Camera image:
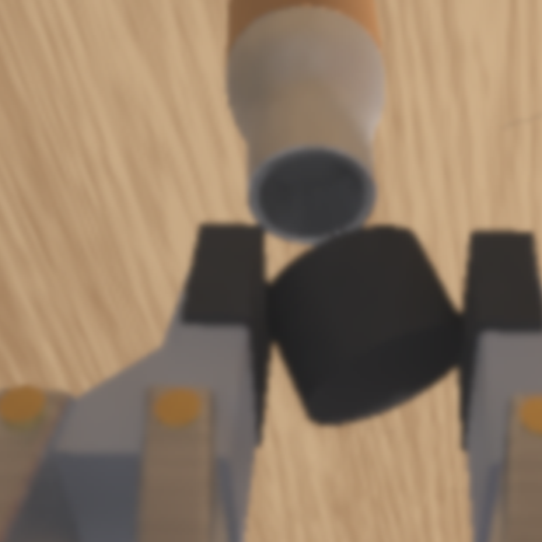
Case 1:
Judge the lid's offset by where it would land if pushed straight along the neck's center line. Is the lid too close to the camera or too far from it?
Too far
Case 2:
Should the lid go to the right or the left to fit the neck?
It should go to the left.
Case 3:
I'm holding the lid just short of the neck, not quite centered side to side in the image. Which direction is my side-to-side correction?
Leftward.
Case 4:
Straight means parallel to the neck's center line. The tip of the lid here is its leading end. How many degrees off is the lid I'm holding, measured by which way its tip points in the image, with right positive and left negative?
-19.8°
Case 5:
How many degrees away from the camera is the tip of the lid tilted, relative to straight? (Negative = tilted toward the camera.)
-16.8°
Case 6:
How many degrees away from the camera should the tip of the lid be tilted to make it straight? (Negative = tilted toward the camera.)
16.8°
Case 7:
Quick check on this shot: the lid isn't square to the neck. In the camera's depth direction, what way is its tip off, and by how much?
Toward the camera, 16.8°
